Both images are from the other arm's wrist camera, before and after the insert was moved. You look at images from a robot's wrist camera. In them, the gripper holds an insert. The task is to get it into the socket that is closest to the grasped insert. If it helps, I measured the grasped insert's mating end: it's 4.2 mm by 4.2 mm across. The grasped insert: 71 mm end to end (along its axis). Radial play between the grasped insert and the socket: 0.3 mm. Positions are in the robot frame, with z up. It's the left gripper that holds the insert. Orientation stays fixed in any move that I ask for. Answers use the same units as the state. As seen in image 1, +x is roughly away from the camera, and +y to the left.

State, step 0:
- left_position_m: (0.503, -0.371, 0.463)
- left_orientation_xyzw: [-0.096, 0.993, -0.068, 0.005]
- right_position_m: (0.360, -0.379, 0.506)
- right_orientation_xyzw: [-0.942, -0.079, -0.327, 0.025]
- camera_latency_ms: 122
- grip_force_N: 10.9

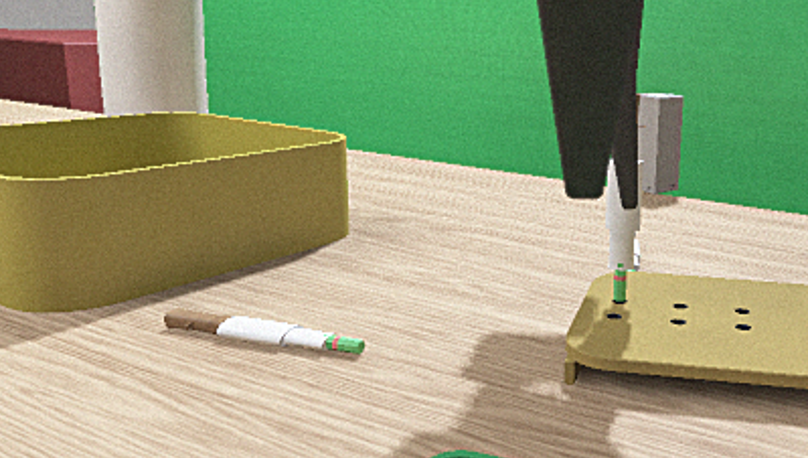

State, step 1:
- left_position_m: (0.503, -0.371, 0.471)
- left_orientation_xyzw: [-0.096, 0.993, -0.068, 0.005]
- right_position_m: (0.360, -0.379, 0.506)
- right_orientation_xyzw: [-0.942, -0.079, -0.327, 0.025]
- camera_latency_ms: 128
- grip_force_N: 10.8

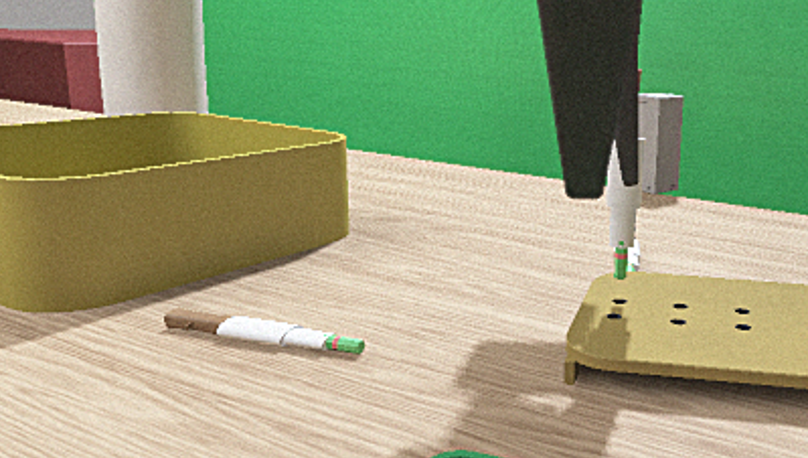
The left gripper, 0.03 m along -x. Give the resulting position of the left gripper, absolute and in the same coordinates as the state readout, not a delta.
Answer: (0.473, -0.371, 0.471)
